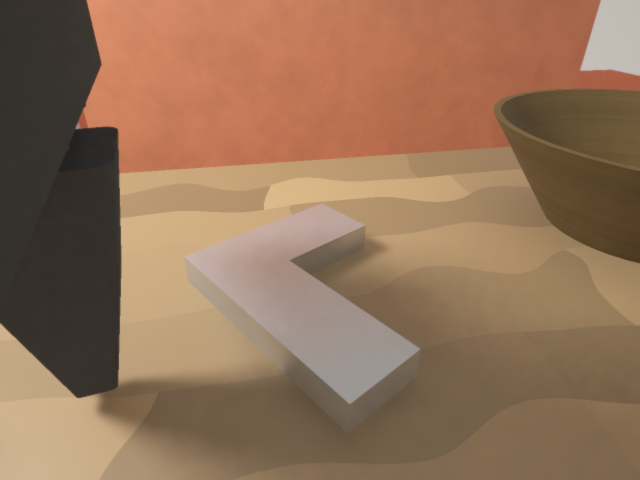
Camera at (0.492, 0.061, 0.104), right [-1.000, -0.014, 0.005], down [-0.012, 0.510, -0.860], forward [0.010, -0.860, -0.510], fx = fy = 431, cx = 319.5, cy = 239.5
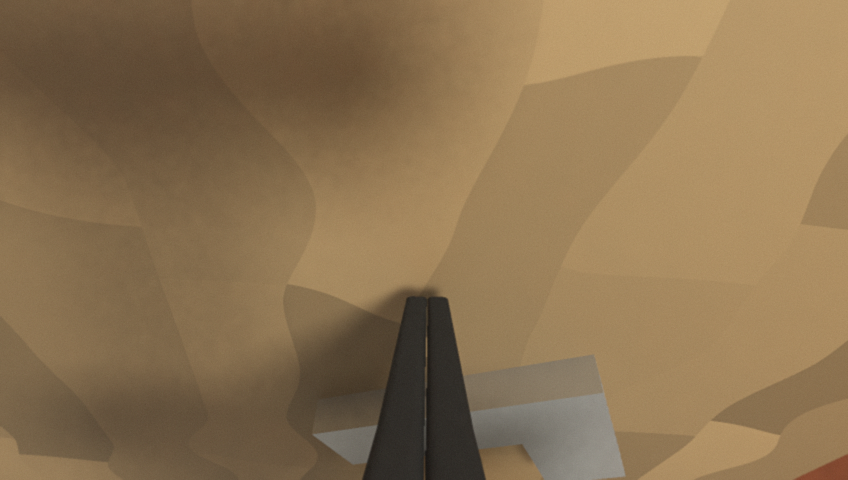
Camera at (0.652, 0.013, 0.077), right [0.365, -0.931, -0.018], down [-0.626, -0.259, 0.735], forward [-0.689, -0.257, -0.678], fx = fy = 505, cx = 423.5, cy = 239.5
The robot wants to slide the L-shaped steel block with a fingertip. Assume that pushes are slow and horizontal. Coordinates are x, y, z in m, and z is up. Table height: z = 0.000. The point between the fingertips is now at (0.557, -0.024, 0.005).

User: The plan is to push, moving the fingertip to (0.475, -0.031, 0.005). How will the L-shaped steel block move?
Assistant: It slides, and turns counterclockwise by about 25° (seen from above).

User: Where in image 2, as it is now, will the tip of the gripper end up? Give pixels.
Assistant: (360, 431)

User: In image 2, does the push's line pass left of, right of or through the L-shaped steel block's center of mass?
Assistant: Left of it
